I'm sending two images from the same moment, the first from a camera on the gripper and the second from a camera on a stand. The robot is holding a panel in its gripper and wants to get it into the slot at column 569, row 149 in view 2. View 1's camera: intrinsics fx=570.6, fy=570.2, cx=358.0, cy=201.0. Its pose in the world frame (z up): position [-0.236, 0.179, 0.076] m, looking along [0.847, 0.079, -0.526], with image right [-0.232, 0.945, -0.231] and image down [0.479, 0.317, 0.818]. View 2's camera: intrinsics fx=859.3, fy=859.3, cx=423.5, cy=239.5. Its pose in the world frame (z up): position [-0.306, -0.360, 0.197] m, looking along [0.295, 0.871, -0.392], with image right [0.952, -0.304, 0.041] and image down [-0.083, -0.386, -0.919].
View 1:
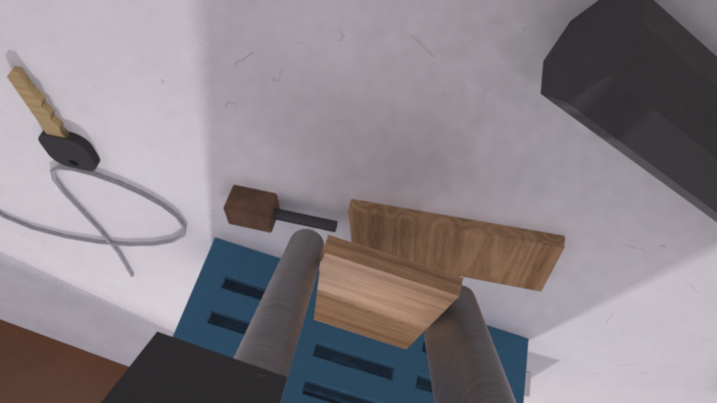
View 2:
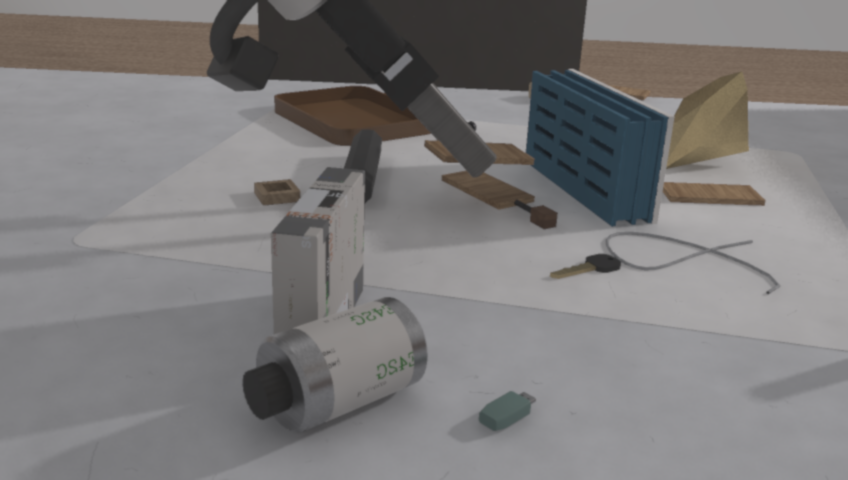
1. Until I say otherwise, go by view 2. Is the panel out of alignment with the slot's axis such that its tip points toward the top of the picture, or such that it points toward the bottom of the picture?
down
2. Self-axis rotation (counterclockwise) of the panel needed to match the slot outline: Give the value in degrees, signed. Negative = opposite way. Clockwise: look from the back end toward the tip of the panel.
2
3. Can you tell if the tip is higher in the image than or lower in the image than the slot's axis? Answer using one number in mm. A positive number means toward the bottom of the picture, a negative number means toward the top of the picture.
1.8
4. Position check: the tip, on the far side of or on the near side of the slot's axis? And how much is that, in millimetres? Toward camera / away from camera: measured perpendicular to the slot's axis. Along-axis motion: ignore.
near side, 7.2 mm
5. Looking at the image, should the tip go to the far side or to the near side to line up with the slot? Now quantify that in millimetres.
far side, 7.2 mm
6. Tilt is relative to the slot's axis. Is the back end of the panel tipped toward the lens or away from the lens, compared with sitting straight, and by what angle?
Toward the lens, 8°
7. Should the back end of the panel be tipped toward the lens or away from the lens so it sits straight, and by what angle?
Away from the lens, 8°
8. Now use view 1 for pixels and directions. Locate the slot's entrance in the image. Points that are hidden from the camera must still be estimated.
(354, 361)
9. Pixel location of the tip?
(361, 328)
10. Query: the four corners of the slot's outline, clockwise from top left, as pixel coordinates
(316, 342), (395, 367), (392, 379), (313, 355)
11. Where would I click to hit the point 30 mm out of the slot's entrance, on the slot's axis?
(372, 342)
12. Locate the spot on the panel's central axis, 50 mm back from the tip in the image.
(379, 291)
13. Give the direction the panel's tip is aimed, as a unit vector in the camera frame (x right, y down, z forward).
[-0.10, 0.41, 0.91]
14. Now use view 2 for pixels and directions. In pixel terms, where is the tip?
(522, 154)
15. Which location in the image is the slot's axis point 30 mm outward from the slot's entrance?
(534, 151)
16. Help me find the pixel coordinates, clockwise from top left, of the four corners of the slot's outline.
(559, 138), (580, 152), (579, 159), (558, 145)
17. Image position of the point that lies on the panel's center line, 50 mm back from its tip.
(464, 152)
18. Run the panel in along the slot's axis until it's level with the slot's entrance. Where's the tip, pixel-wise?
(573, 151)
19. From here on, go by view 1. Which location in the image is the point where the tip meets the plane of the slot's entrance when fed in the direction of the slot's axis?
(337, 357)
